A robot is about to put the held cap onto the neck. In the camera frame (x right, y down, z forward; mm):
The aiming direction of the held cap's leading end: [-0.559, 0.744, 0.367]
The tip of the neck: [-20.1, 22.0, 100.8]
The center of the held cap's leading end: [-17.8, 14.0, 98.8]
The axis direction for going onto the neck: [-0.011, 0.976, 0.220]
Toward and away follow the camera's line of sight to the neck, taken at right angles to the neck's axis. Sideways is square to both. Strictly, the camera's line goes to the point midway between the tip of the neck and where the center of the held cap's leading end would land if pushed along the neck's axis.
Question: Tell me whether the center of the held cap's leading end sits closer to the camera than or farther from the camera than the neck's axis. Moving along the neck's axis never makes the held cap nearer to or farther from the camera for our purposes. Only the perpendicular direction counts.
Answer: closer
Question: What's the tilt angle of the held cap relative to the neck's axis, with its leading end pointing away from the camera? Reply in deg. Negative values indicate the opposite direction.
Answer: 20
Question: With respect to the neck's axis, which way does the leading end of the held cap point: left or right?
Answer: left
